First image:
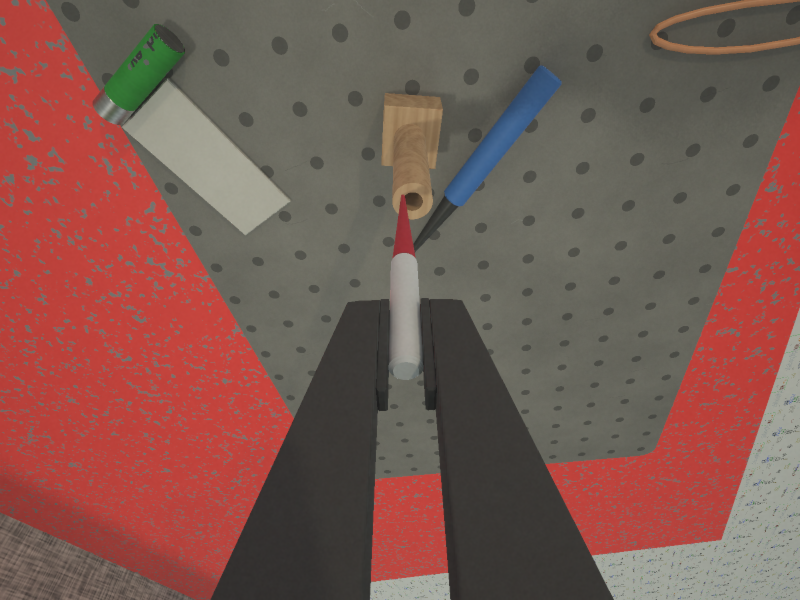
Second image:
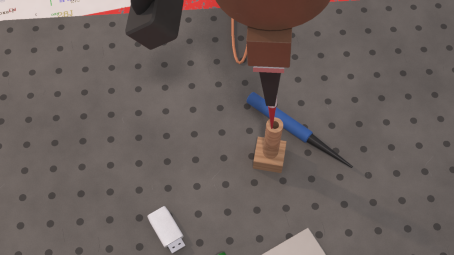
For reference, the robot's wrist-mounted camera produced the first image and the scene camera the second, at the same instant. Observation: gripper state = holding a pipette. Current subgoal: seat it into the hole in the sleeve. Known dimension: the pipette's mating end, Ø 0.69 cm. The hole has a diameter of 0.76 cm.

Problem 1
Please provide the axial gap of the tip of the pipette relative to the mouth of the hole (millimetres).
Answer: 0.2 mm
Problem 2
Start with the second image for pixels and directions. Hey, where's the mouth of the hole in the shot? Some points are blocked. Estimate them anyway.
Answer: (274, 124)
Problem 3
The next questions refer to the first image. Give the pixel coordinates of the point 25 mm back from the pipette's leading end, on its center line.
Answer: (403, 229)
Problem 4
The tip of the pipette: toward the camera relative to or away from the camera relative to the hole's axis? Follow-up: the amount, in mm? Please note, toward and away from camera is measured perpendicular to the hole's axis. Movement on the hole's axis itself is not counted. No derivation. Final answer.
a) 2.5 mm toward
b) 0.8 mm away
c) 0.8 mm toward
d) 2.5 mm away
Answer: a
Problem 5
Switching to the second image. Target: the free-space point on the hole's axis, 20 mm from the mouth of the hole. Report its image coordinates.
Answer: (276, 114)
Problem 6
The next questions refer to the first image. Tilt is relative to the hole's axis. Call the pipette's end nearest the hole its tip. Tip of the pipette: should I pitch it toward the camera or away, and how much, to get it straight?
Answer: Toward, 3°
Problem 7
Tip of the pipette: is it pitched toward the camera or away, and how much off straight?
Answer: Away, 3°
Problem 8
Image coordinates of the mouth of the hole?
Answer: (412, 201)
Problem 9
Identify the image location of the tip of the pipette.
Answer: (402, 196)
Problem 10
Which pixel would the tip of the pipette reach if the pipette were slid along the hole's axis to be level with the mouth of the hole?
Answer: (402, 195)
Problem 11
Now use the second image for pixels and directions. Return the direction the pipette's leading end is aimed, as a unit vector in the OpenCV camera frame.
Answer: [0.06, 0.44, 0.90]
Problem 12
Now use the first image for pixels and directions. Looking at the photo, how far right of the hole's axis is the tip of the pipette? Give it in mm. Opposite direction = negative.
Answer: -3.5
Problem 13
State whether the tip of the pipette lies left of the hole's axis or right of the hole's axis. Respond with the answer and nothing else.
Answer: Left
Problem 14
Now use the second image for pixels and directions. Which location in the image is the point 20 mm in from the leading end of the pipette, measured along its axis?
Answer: (271, 117)
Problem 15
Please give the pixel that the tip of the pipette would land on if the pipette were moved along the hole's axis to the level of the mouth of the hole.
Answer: (271, 128)
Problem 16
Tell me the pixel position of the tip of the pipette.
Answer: (271, 128)
